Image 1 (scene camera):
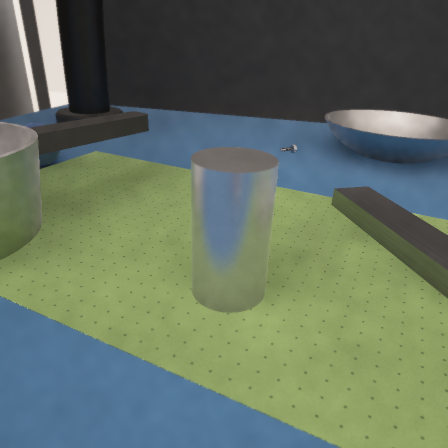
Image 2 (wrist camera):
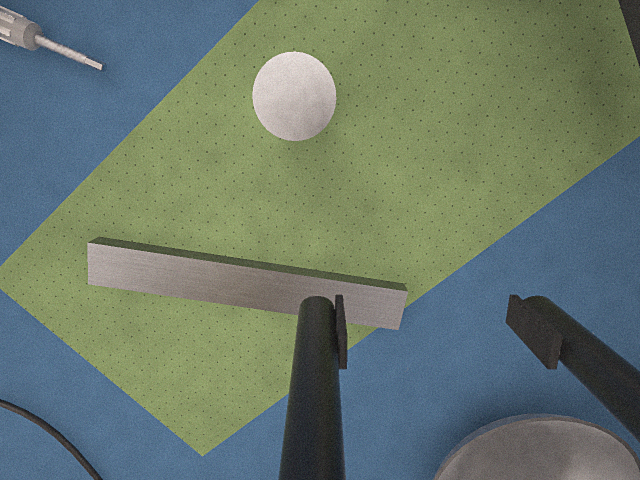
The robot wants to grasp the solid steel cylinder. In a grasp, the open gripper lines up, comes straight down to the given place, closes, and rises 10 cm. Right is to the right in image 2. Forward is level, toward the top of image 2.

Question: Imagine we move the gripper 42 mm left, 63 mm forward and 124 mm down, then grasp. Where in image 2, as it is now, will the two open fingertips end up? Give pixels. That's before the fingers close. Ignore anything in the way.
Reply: (259, 104) and (348, 104)

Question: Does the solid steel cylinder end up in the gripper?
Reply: Yes.

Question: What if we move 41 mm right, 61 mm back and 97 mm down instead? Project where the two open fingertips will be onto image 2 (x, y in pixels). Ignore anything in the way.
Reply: (402, 324) and (487, 323)

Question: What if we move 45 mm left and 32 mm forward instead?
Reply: (186, 204) and (364, 203)

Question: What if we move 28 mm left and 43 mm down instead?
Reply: (269, 259) and (391, 259)

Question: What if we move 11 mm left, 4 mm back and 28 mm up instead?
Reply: (300, 375) and (509, 375)
